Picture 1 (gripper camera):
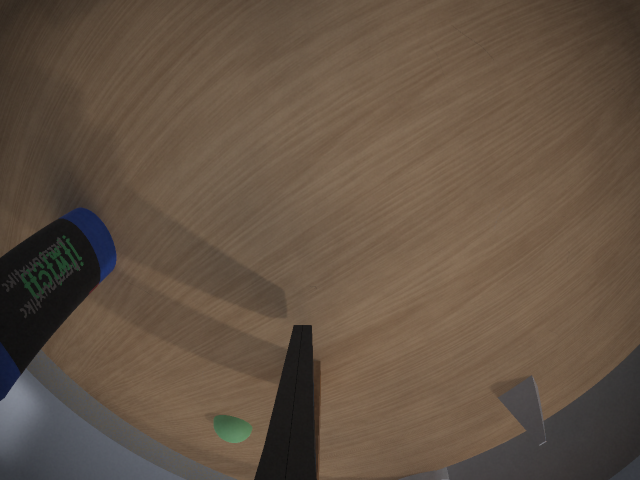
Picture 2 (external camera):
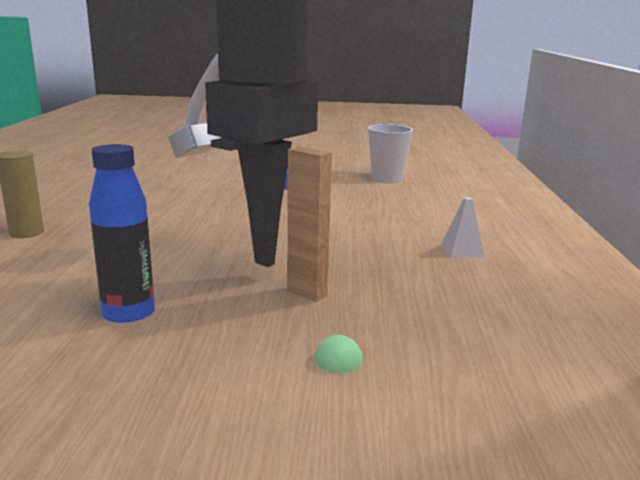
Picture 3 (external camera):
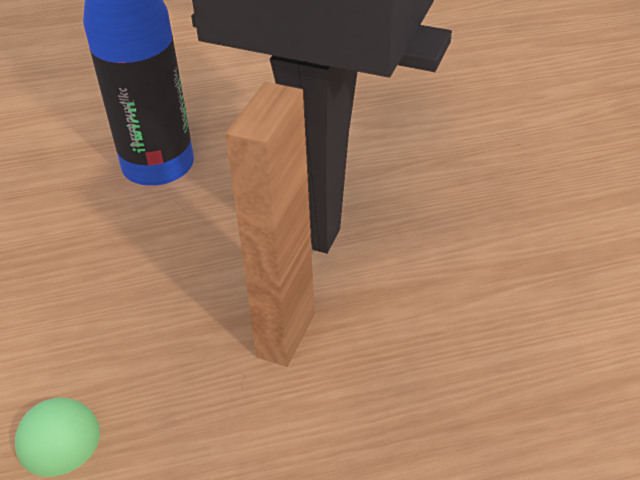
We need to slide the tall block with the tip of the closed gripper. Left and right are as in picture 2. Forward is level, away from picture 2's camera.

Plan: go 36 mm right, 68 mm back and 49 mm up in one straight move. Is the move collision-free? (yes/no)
no
